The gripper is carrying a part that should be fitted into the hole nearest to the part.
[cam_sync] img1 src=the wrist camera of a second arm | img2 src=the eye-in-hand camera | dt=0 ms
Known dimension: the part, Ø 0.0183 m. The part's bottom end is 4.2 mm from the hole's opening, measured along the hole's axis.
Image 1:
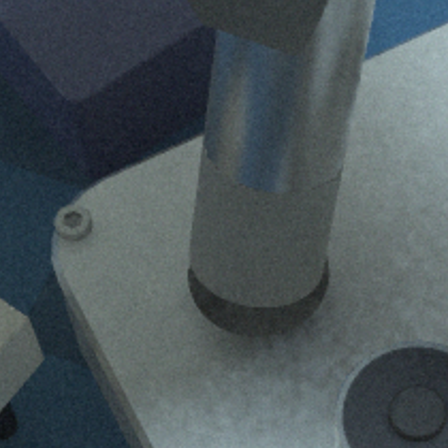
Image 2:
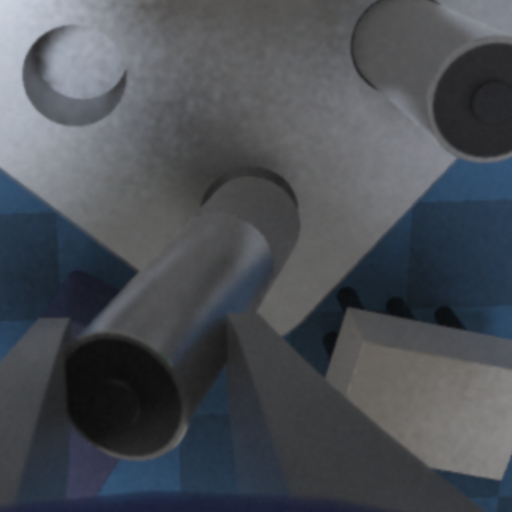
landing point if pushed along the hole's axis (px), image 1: (257, 274)
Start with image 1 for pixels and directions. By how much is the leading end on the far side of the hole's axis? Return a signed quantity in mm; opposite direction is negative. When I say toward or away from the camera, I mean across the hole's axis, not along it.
-0.3
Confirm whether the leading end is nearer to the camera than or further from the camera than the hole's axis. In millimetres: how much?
0.3 mm nearer
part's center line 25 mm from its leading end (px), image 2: (214, 272)
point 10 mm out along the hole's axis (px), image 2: (255, 233)
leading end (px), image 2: (253, 221)
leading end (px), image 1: (255, 261)
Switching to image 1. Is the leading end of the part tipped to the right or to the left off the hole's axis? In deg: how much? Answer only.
11° left
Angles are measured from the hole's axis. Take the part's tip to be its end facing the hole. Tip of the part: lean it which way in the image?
Right
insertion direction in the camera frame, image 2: [-0.02, -0.29, 0.96]
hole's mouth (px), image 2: (249, 213)
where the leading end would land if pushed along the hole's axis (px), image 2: (251, 213)
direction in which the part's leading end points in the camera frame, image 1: [-0.15, 0.70, 0.70]
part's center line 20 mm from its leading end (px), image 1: (273, 149)
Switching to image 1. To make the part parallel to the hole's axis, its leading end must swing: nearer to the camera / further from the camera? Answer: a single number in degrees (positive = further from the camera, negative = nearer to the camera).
19
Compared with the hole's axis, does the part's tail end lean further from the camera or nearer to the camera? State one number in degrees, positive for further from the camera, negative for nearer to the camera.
19
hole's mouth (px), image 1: (258, 272)
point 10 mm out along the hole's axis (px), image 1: (254, 239)
